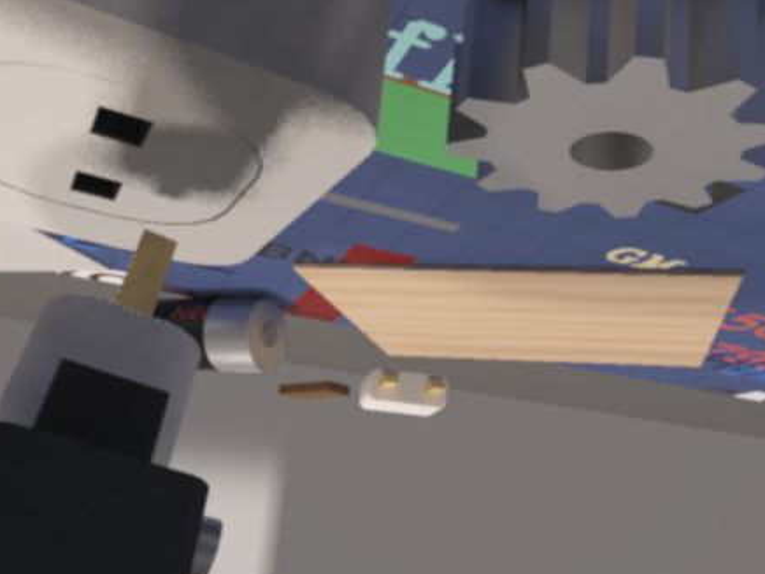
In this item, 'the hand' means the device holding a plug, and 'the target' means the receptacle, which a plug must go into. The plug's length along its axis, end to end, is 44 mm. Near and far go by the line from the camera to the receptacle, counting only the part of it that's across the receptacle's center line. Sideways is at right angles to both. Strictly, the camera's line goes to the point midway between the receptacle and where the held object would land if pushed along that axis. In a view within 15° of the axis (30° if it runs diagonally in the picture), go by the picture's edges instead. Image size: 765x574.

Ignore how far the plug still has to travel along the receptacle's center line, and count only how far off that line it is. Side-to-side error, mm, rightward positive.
6.0 mm

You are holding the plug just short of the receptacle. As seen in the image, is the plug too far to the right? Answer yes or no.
Yes

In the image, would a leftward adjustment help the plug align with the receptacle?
Yes

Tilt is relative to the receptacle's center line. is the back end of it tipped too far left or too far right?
left

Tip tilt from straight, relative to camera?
25° away from the camera.
